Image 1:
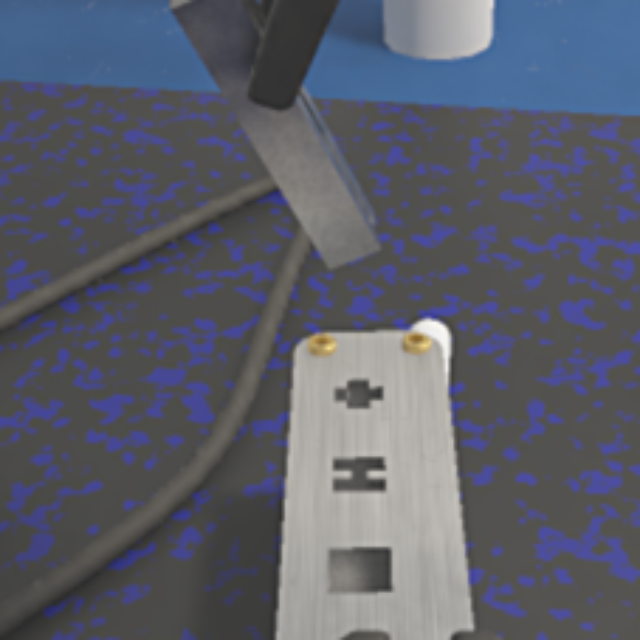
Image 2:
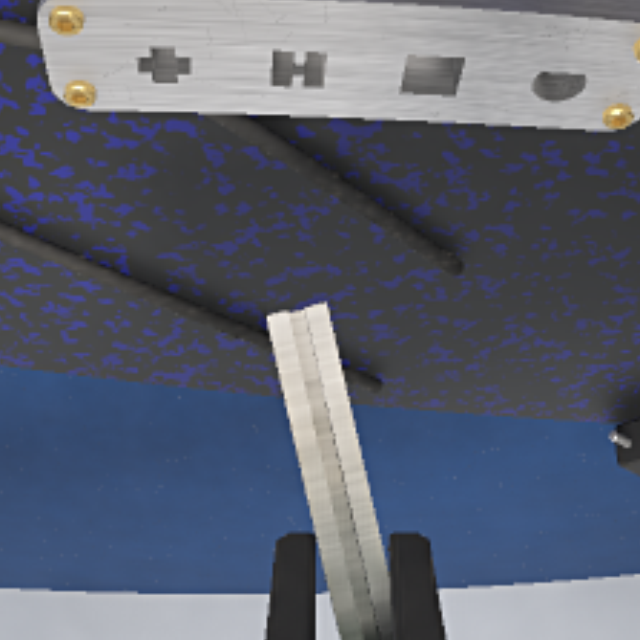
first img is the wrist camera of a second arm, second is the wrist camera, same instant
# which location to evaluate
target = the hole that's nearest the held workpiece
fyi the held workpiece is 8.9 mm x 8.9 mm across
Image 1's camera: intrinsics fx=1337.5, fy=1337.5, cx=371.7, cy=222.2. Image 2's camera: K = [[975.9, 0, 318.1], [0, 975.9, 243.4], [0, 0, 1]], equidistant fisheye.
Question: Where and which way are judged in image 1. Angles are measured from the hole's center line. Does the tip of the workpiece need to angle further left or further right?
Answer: Further left
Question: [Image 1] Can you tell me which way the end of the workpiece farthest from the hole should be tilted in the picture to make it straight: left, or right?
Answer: Right
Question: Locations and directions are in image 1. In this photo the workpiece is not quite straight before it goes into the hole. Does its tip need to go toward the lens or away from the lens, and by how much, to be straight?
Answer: Toward the lens, 15°
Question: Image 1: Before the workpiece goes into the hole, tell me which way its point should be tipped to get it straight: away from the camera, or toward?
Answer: Toward
